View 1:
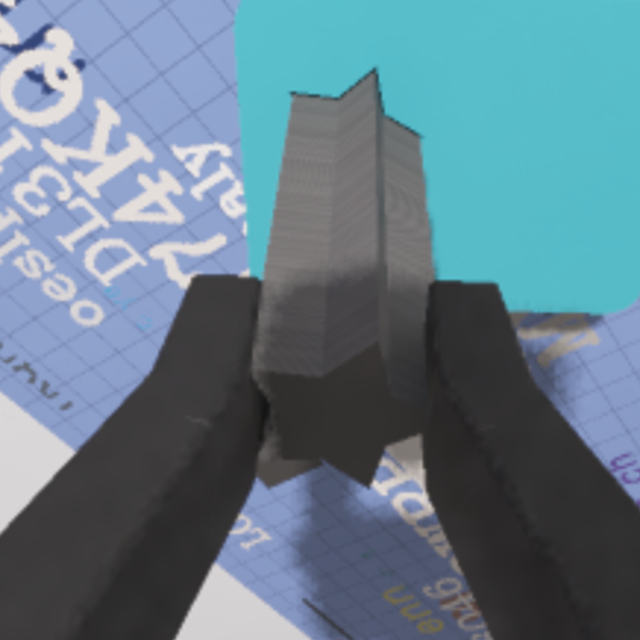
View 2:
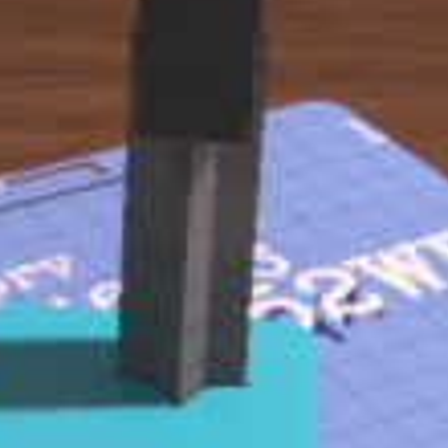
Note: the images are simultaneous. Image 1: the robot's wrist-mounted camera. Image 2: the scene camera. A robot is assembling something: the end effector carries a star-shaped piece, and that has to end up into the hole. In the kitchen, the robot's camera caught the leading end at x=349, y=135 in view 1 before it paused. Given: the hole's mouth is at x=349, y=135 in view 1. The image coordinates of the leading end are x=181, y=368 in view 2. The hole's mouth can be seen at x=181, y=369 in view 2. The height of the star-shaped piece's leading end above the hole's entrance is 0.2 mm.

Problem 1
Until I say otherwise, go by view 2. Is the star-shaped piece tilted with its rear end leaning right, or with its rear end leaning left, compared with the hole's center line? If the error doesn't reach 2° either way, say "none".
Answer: none

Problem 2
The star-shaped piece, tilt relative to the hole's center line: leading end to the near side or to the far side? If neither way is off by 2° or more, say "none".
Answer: none

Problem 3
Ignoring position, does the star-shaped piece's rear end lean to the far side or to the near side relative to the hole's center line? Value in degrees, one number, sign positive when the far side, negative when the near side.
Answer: 0.2
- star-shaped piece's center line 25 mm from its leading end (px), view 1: x=347, y=200
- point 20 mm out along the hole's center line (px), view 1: x=348, y=185
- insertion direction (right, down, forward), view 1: [0.02, -0.64, 0.77]
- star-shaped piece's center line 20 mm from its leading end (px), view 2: x=186, y=283
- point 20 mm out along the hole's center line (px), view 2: x=186, y=284
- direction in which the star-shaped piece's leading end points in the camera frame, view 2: [-0.03, 0.91, 0.42]
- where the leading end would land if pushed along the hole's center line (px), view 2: x=181, y=369
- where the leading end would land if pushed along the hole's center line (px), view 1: x=349, y=135
